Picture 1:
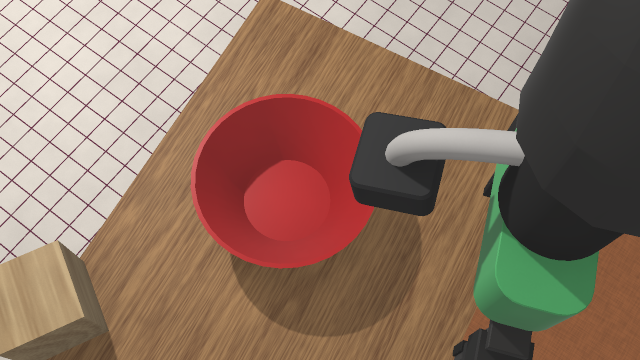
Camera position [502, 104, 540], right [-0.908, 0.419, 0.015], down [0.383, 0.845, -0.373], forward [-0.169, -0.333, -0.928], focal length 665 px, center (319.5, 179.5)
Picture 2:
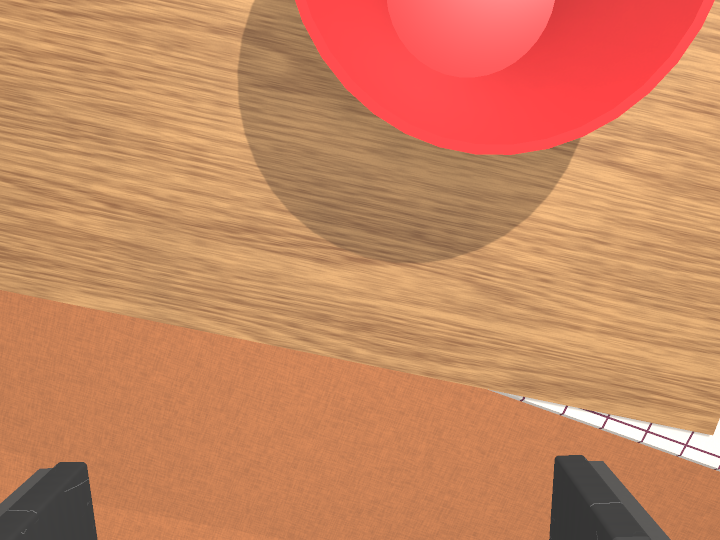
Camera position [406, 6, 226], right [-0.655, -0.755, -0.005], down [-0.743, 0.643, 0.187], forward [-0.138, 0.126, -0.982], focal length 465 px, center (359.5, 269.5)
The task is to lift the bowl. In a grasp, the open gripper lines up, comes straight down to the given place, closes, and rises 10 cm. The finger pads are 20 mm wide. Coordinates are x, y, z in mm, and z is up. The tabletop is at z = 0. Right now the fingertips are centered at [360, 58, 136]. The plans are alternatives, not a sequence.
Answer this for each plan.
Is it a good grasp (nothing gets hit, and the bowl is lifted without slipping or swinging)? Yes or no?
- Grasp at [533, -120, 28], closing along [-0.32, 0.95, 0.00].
No
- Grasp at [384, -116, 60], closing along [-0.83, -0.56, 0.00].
No
